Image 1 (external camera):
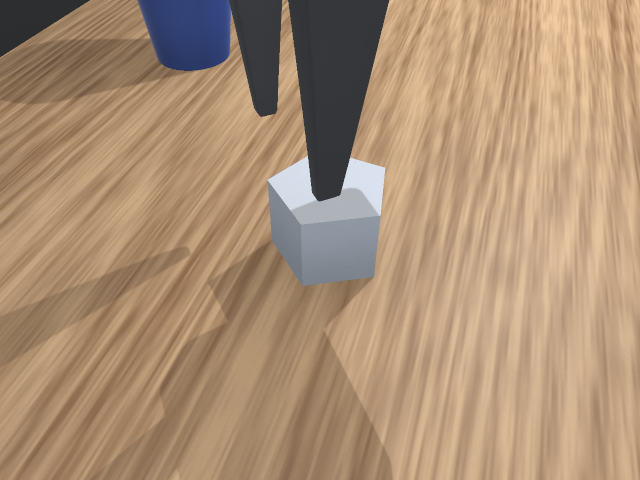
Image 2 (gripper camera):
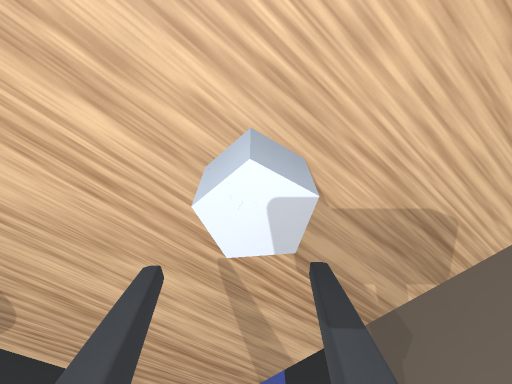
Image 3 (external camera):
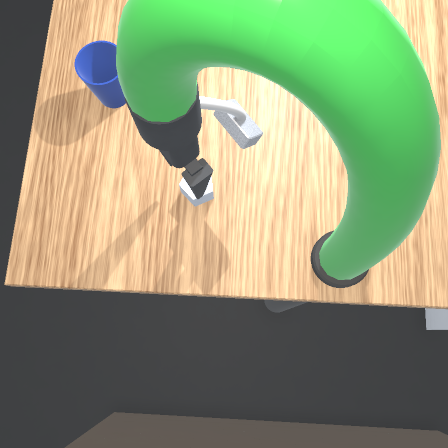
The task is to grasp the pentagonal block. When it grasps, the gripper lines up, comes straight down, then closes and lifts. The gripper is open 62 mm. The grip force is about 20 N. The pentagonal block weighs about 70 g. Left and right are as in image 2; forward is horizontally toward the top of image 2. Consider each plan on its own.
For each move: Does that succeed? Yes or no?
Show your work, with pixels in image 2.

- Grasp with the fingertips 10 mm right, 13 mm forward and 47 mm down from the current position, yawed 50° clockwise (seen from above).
Open fingertips: (217, 146) and (292, 220)
Their height above the table: 9 mm
Way in: clear.
The fingers overlap it by 30 mm from their tips.
Width at the pads: 52 mm
Once gripped, the pads press on it head-on.
Weight: about 70 g
Center of mass: (256, 194), 4 mm horizontally from the middle of where it's gripped
The pads can hold that.
Answer: Yes

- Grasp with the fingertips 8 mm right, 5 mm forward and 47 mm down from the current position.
Open fingertips: (199, 200) and (309, 197)
Their height above the table: 9 mm
Way in: clear.
The fingers overlap it by 30 mm from their tips.
Width at the pads: 47 mm
Once gripped, the pads press on it about 20° from head-on.
Weight: about 70 g
Center of mass: (256, 194), 9 mm horizontally from the middle of where it's gripped
The pads can hold that.
Answer: Yes

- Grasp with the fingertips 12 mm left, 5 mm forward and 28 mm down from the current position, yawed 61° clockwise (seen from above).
Open fingertips: (174, 173) and (246, 258)
Their height above the table: 28 mm
Way in: clear.
The fingers overlap it by 10 mm from their tips.
Width at the pads: 37 mm
Once gripped, the pads press on it about 20° from head-on.
Weight: about 70 g
Center of mass: (256, 194), 22 mm horizontally from the middle of where it's gripped
The pads can hold that.
Answer: Yes

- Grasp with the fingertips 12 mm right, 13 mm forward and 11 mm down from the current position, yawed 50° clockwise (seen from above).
Open fingertips: (211, 182) and (305, 266)
Their height above the table: 45 mm
Way in: clear.
Between the pads: nothing. They close 6 mm short of it.
Answer: No

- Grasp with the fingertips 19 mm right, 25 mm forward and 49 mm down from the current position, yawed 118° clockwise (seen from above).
Open fingertips: (249, 207) and (305, 111)
Their height above the table: 7 mm
Way in: a finger hits the pentagonal block at (237, 248).
Answer: No
